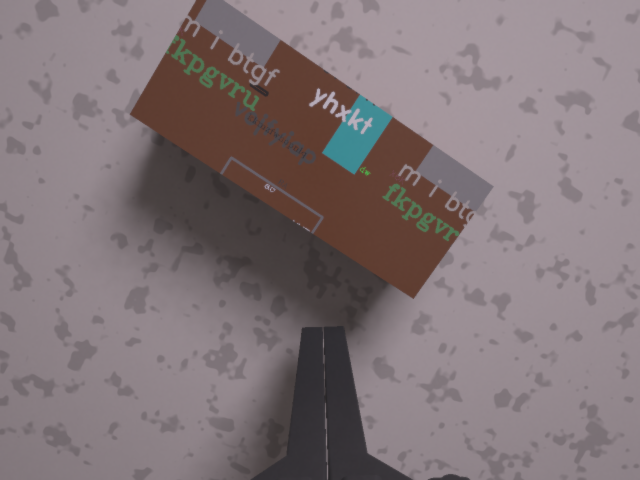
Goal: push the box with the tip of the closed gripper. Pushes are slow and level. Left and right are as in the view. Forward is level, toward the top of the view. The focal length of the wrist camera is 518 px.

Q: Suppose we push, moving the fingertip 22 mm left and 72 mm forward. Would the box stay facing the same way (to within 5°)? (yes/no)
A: no
